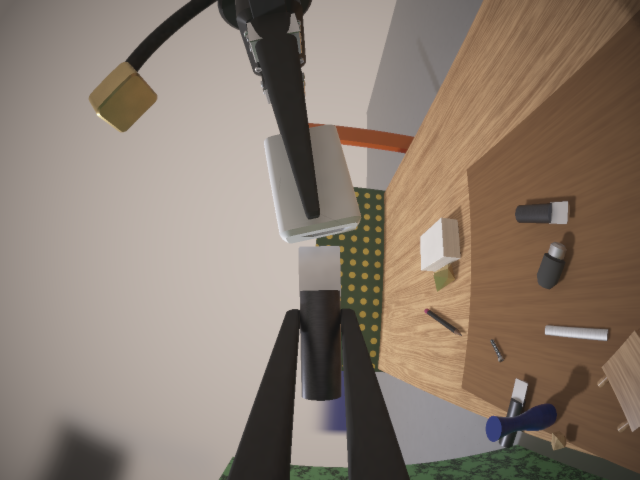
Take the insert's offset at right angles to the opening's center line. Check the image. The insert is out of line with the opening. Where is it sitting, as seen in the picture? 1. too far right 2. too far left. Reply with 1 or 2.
2
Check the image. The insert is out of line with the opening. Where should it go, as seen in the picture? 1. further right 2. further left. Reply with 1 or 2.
1
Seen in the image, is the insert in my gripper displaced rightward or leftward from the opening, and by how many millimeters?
Leftward, 5.5 mm
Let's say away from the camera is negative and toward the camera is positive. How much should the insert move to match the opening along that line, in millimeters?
+15.9 mm
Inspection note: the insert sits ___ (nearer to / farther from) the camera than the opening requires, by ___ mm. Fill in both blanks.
Farther from, 15.9 mm
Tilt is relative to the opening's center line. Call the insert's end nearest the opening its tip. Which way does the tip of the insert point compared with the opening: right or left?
Right
